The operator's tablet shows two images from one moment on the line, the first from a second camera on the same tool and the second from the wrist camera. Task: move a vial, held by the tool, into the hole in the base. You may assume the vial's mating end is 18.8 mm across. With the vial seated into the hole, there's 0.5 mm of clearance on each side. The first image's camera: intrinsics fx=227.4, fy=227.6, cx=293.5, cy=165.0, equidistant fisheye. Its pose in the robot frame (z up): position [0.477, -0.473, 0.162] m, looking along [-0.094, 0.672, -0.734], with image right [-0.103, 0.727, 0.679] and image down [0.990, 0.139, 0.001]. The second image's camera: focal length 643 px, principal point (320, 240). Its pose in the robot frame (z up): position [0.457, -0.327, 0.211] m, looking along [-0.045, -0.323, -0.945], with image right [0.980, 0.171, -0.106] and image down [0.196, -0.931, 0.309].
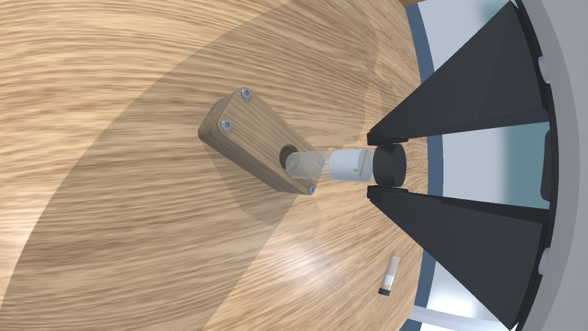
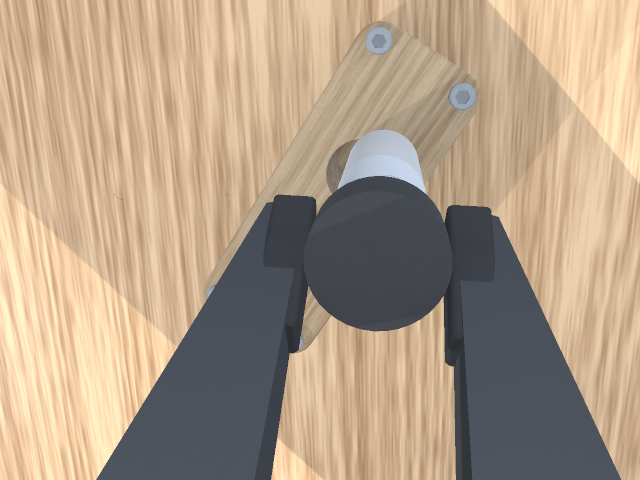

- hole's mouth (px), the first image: (289, 157)
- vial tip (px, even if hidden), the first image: (294, 165)
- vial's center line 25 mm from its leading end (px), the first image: (320, 165)
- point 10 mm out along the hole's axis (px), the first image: (299, 157)
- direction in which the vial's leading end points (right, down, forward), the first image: [-0.68, 0.00, 0.73]
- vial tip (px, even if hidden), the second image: (383, 164)
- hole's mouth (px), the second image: (362, 175)
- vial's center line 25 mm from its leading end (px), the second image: (381, 184)
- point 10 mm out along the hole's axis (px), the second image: (360, 183)
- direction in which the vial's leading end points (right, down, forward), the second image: [0.10, -0.30, 0.95]
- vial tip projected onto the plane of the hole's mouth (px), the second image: (383, 163)
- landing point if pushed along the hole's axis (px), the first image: (293, 165)

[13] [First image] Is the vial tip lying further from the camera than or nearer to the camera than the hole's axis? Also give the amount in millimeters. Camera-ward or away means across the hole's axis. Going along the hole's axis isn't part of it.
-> 3.4 mm further

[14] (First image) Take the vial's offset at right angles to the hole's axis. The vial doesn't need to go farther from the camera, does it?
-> No, it doesn't.

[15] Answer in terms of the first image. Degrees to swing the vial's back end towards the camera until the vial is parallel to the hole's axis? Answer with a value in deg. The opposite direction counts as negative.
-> 0
